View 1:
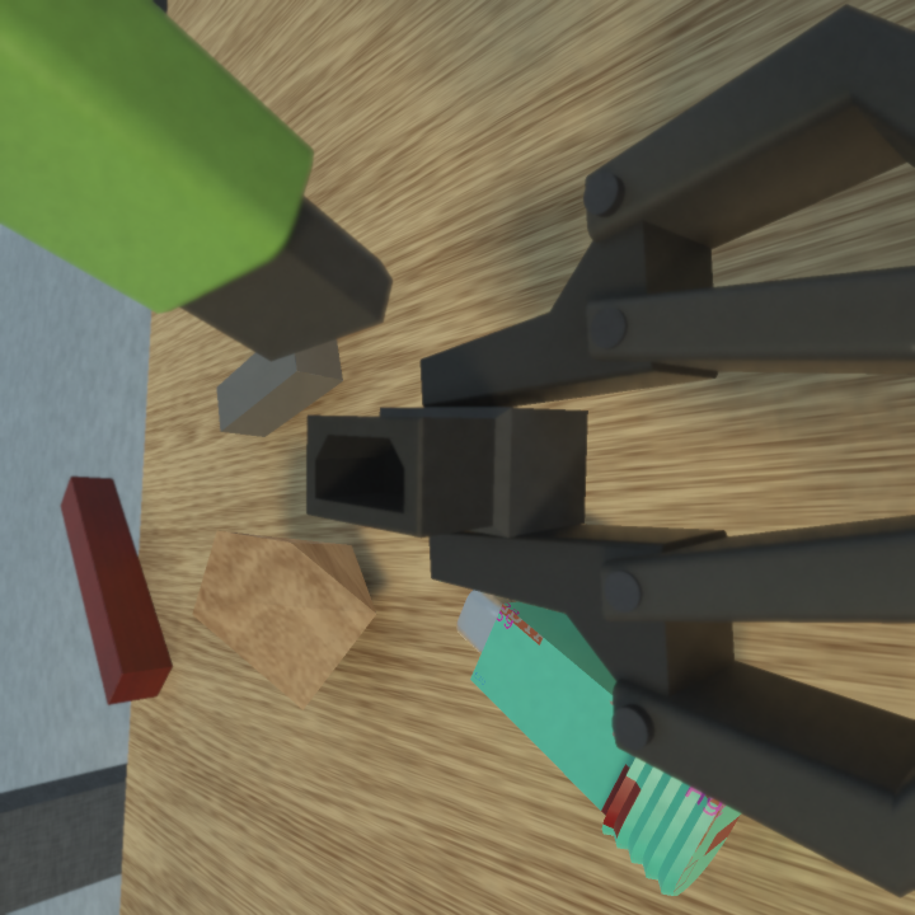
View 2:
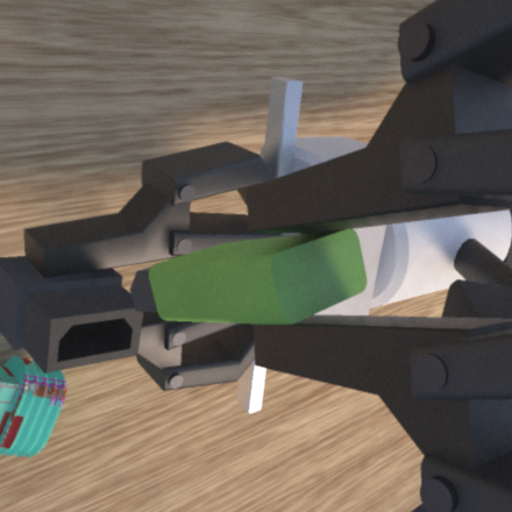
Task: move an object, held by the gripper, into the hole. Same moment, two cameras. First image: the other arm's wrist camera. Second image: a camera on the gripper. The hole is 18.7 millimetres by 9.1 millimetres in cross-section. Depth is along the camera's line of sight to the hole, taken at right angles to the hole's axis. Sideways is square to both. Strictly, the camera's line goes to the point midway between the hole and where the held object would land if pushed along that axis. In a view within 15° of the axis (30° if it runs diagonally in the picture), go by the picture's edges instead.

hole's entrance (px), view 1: (356, 470)
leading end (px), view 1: (333, 311)
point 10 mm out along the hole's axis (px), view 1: (289, 474)
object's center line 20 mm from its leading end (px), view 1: (158, 186)
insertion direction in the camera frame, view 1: [0.69, -0.03, 0.72]
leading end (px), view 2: (164, 281)
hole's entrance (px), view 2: (97, 338)
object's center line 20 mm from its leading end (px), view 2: (217, 279)
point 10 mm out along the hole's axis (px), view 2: (116, 358)
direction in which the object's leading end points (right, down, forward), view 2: [-0.67, 0.03, 0.74]
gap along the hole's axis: 10.6 mm
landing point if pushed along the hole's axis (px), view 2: (141, 264)
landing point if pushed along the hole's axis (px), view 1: (407, 323)
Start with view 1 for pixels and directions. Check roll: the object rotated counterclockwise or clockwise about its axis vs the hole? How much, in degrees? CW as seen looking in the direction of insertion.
10° counterclockwise
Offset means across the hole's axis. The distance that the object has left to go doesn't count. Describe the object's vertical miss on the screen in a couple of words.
Too far up
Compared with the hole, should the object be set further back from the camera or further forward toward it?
Further back
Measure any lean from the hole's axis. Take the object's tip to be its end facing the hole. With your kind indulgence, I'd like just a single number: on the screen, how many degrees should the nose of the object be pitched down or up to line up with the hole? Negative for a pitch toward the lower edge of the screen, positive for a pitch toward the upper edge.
+24°
